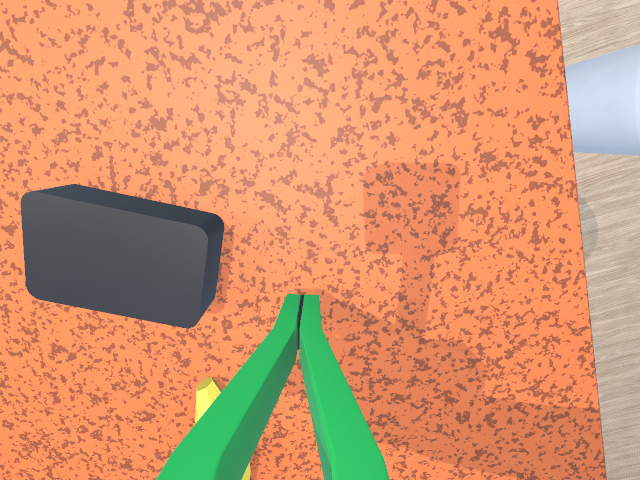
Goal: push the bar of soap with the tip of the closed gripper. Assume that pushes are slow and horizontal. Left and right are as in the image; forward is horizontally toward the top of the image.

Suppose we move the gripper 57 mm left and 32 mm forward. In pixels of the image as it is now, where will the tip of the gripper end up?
[176, 245]

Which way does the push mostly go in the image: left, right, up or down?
left

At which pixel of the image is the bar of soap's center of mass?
[129, 255]

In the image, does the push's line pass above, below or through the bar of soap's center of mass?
Above it

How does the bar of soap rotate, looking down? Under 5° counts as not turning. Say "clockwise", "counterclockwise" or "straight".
counterclockwise

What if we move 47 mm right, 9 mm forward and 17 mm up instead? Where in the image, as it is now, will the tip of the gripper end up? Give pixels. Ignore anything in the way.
[412, 309]

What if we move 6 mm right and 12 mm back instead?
[315, 331]

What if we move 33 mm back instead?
[303, 366]
